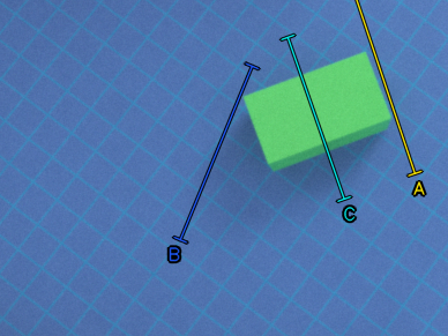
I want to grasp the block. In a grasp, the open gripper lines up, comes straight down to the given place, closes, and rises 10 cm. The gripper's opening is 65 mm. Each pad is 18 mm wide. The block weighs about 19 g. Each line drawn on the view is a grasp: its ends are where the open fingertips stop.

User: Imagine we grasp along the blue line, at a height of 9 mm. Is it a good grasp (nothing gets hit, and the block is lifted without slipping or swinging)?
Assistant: No.
